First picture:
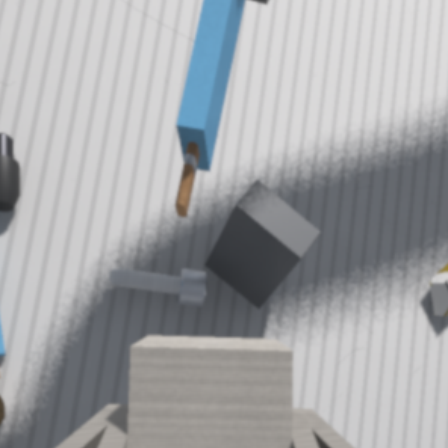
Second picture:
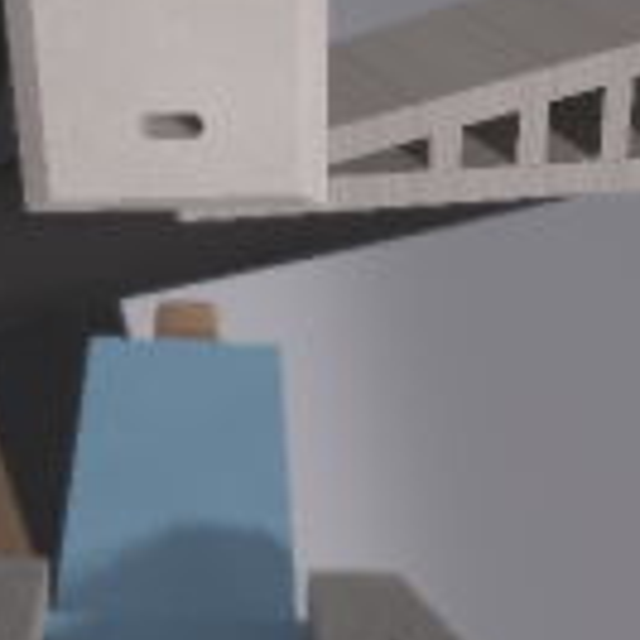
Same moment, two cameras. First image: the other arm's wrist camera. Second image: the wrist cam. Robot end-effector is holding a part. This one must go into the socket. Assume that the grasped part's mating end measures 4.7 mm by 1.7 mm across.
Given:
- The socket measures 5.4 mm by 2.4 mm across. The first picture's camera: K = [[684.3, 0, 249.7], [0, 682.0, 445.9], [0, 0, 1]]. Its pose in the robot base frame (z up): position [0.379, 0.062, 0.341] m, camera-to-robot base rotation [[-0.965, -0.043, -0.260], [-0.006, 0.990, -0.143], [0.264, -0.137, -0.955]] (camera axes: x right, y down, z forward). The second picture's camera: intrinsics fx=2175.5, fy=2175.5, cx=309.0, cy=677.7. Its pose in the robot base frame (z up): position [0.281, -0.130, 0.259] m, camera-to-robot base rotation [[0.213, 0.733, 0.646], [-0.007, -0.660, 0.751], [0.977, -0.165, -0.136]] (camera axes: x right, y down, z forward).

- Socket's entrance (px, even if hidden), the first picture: (192, 354)
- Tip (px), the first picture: (180, 210)
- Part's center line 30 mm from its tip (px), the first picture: (214, 50)
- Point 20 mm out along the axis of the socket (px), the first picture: (195, 239)
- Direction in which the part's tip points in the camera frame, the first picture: [-0.18, 0.98, -0.12]
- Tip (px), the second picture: (187, 311)
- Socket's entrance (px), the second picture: (170, 126)
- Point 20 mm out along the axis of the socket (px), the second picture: (165, 252)
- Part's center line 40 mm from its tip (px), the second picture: (178, 571)
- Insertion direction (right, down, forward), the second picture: [-0.03, -0.66, 0.75]
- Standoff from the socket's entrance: 24 mm
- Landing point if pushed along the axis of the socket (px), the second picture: (190, 153)
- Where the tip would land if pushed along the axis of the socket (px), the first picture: (177, 351)

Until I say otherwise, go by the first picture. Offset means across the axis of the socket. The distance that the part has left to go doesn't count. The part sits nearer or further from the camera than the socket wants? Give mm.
Nearer, 1 mm.

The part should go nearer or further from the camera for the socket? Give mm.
Further, 1 mm.

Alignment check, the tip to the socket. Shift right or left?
Right

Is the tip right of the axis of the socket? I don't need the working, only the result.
No

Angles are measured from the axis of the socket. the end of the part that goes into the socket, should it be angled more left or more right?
right

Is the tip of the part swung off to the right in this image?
No.

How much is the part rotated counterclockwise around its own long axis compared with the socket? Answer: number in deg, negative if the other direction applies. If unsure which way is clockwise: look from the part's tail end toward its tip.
-4
